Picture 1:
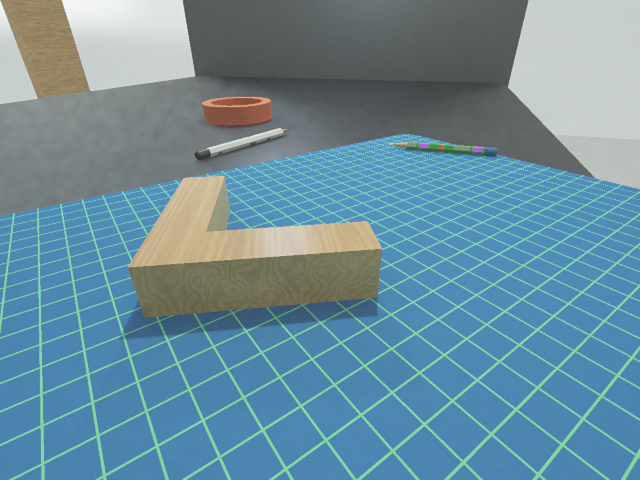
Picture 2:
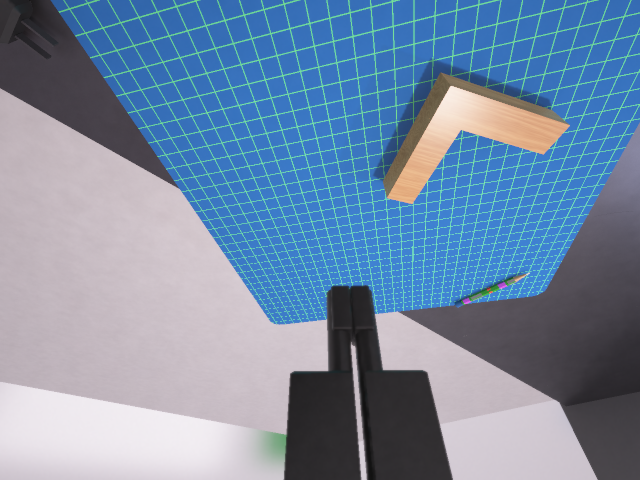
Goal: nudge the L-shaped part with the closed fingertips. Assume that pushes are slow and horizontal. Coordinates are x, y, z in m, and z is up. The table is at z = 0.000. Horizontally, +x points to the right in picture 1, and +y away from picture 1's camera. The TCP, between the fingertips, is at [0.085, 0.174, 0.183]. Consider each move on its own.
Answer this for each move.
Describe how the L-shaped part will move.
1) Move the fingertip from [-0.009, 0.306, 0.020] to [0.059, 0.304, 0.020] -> It slides, and turns clockwise by about 20° (seen from above).
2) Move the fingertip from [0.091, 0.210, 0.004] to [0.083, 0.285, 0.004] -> It slides, and turns counterclockwise by about 25° (seen from above).
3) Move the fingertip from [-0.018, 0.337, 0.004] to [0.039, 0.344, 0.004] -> It slides, and turns clockwise by about 15° (seen from above).
